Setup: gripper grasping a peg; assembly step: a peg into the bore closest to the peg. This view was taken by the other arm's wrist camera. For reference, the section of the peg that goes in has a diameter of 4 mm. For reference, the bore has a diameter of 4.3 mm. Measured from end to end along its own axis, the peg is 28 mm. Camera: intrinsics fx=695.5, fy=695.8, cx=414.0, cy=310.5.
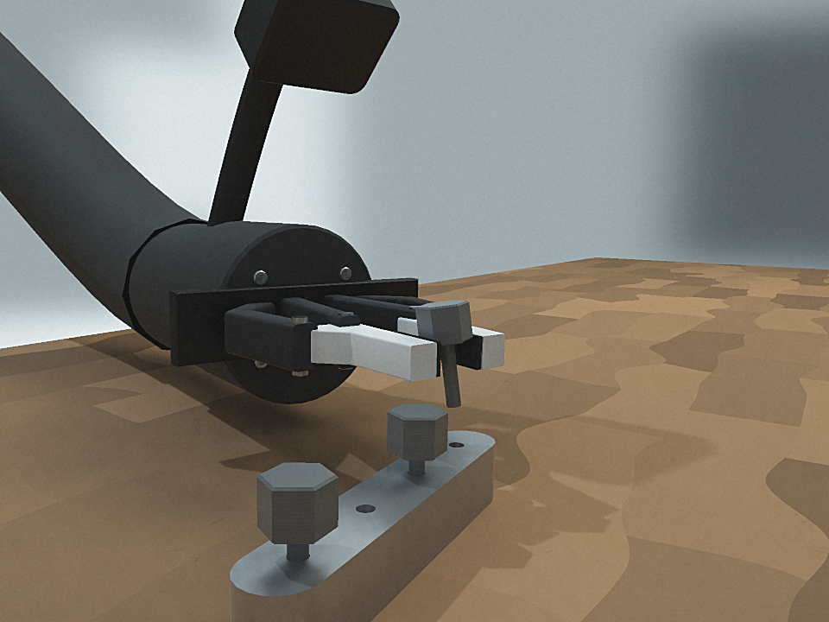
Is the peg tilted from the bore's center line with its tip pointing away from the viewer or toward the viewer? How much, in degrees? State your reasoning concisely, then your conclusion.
If it were straight, the peg would be seen about 74° from end-on
It's seen about 76° from end-on
Its back end leans 76 - 74 = 2° away from the viewer, so its tip points toward the viewer
Answer: Toward, 2°
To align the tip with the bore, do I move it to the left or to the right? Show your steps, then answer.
Tip at (454, 405), bore at (456, 445)
Gap along the axis ≈ 10.7 mm
Pushed straight in, it lands at (452, 443)
Its miss has a component of 3.5 px to the left
Scale that way ≈ 3.65 px/mm
Offset = 3.5 / 3.65 = 1.0 mm
Answer: Right
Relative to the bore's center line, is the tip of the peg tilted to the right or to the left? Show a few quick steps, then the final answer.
Tip at (454, 405)
20 mm back along its center line: (445, 333)
If it were straight, that would be at (456, 333)
The difference has a component of 10.7 px to the left
At about 3.71 px/mm, that's 10.7 / 3.71 = 2.9 mm
Its back end leans asin(2.9 / 20) = 8° that way, so its tip points to the right
Answer: Right
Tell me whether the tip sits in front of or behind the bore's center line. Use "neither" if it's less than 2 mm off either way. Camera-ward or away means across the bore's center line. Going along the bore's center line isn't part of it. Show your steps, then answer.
Tip at (454, 405), bore at (456, 445)
Gap along the axis ≈ 10.7 mm
Pushed straight in, it lands at (452, 443)
Its miss has a component of 1.2 px away from the viewer
Scale that way ≈ 1.2 px/mm
Offset = 1.2 / 1.2 = 1.0 mm
Answer: neither
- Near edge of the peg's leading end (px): (453, 407)
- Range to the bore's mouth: 19.4 cm
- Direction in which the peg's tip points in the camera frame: [0.12, 0.99, 0.11]
